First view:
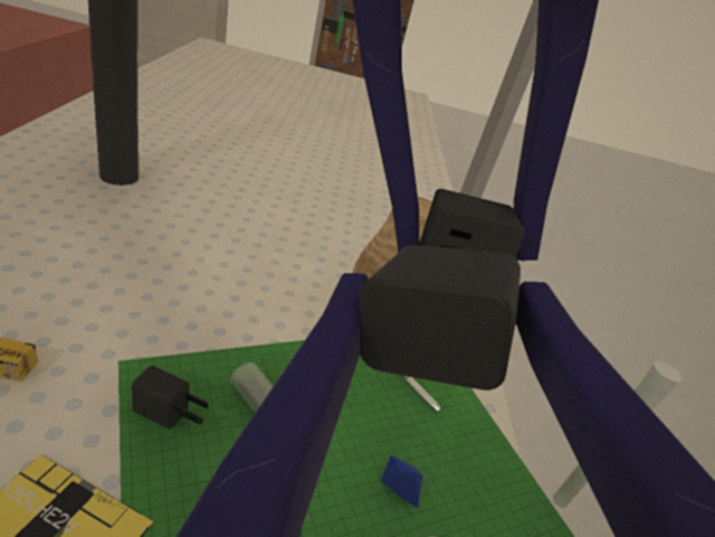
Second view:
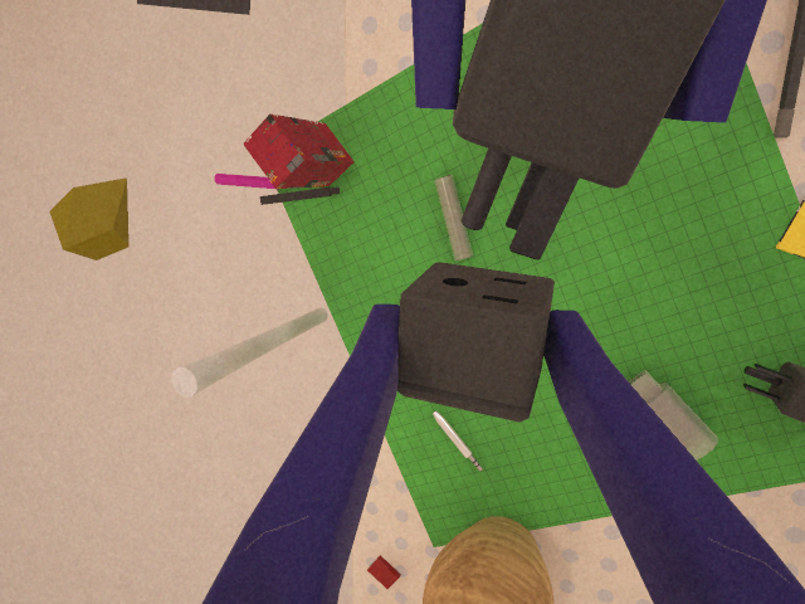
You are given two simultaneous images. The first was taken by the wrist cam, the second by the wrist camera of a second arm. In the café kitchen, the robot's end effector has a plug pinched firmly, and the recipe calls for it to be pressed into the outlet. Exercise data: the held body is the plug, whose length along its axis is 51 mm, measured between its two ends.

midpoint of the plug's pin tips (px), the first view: (466, 269)
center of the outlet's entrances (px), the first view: (469, 255)
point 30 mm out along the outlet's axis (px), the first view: (480, 301)
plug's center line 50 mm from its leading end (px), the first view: (429, 333)
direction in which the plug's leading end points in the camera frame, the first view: [0.36, -0.27, 0.89]
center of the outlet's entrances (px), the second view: (481, 286)
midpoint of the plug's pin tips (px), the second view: (497, 234)
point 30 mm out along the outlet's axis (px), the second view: (496, 142)
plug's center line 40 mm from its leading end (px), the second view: (584, 29)
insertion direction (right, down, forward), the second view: [-0.04, 0.93, 0.35]
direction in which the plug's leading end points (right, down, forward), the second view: [-0.28, 0.82, 0.50]
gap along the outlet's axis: 11.7 mm
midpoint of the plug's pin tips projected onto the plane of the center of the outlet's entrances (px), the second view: (492, 287)
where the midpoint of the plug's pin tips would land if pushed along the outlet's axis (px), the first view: (463, 253)

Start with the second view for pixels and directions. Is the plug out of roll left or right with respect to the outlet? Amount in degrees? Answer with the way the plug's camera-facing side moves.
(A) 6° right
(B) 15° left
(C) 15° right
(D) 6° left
C

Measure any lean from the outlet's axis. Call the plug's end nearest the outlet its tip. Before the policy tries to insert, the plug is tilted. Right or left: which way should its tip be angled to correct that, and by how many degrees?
Right, 16 degrees

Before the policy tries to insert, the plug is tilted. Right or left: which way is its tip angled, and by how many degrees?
Left, 16 degrees

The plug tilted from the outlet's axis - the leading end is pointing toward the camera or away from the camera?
away

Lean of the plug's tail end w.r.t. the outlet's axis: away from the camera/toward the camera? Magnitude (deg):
toward, 8°

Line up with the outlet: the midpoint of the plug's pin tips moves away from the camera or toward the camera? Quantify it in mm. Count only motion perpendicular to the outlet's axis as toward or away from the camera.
away, 0.4 mm

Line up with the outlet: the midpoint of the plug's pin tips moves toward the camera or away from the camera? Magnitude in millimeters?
away, 0.4 mm
